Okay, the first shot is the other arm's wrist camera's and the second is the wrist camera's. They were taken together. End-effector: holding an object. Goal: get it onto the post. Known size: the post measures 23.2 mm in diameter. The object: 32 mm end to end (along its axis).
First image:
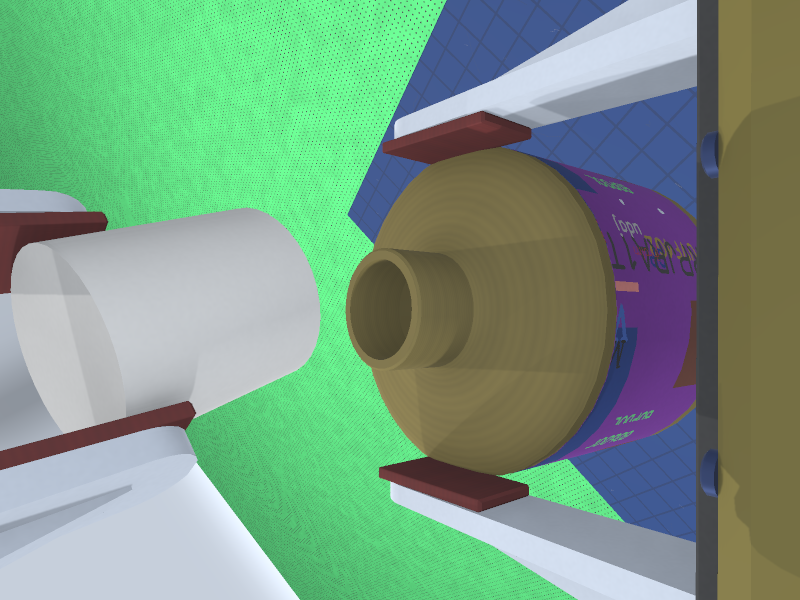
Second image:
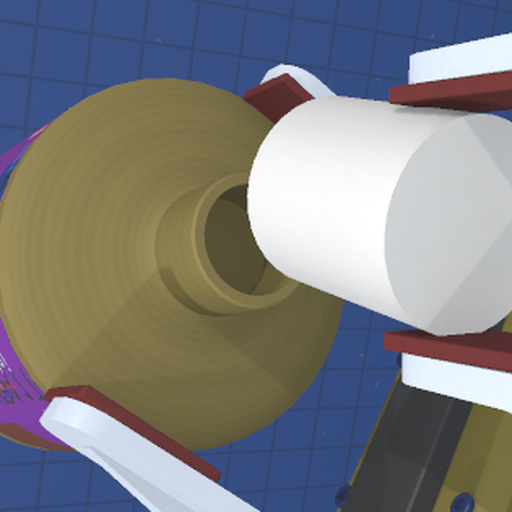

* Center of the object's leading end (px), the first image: [260, 293]
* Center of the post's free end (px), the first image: [378, 309]
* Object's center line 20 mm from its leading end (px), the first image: [149, 327]
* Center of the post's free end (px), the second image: [255, 238]
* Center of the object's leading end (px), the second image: [330, 190]
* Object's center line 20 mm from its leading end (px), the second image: [415, 212]
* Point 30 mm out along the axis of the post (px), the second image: [364, 205]
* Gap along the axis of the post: 23.0 mm
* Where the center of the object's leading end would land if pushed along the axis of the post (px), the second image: [251, 217]
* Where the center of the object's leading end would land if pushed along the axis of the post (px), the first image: [370, 296]
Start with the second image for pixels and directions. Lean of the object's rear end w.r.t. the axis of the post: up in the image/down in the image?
Down
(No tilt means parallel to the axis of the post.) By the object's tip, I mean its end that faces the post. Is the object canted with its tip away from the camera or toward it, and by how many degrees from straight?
Tip away from the camera, 6°
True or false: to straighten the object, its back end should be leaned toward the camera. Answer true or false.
false
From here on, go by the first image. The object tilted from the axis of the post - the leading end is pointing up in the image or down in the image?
Up
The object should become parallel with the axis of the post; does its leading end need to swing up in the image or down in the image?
Down
